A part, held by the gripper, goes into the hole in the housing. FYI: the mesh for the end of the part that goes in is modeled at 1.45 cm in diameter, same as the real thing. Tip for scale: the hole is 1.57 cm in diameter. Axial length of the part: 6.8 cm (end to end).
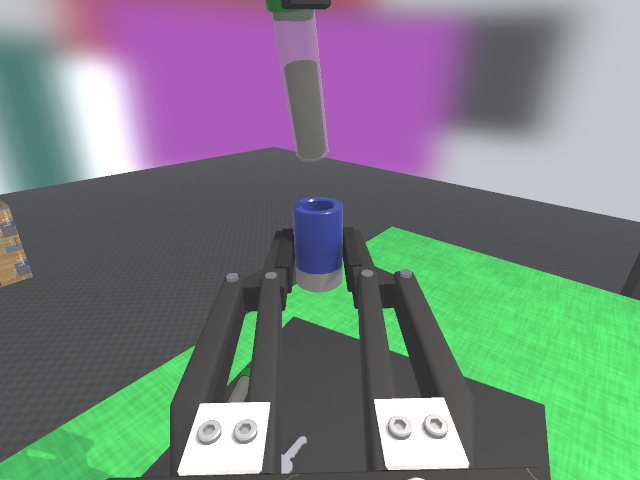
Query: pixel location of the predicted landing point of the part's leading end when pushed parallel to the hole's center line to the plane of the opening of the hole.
x=313, y=205
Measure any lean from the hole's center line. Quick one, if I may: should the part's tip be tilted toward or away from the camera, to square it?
Toward
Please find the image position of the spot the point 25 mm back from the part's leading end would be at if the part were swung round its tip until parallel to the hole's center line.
x=310, y=93
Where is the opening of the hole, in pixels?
x=317, y=204
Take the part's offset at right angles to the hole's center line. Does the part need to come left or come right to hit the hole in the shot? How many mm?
Right, 1.8 mm
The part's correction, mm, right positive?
1.8 mm
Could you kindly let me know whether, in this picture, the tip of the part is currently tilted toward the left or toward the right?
The tip is tilted toward the right.
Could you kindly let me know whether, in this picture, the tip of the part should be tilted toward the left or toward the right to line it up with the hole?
The tip should be tilted toward the left.
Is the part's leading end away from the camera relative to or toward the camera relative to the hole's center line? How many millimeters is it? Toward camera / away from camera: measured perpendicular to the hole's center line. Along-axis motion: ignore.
0.4 mm toward
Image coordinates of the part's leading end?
x=312, y=153
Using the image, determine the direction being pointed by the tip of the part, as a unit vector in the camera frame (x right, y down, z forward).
[0.10, 0.71, 0.70]
